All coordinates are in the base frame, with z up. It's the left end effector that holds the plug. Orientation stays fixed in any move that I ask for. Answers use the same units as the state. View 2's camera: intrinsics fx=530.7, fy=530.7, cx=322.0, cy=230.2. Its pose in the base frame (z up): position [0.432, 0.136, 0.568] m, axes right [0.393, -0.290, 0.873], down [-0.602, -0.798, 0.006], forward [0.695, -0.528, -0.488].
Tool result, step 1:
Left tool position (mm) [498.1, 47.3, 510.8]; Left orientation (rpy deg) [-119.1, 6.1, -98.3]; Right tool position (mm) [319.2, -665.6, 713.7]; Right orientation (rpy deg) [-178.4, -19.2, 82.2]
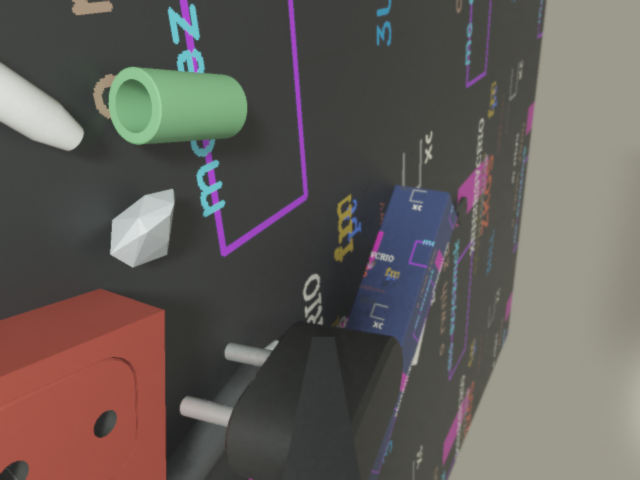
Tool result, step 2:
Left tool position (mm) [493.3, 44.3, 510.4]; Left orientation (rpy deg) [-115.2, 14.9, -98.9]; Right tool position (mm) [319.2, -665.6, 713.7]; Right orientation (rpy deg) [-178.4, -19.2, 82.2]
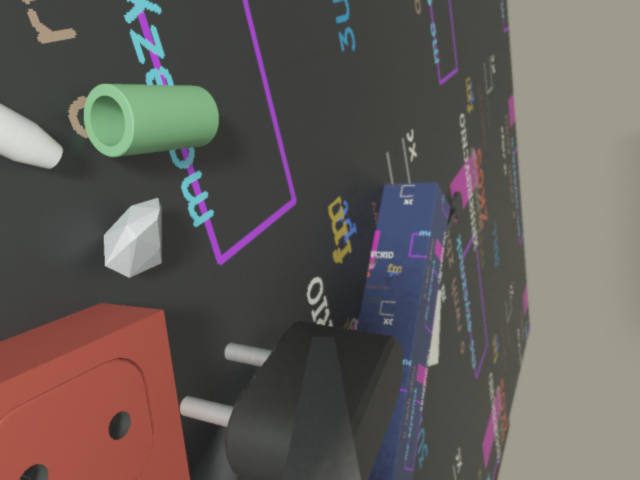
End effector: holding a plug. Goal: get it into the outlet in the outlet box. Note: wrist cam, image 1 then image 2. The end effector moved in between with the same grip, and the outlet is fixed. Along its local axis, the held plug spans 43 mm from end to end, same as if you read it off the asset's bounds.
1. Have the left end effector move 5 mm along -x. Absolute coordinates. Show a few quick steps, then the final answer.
Now at [493.3, 44.3, 510.4]
Move by [-5.0, 0.0, 0.0]
x: 493.3 - 5.0 = 488.3
y: 44.3 + 0.0 = 44.3
z: 510.4 + 0.0 = 510.4
So: [488.3, 44.3, 510.4]

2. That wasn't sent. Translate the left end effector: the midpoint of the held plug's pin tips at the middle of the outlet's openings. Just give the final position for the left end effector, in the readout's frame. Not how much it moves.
[463.3, 58.1, 507.0]
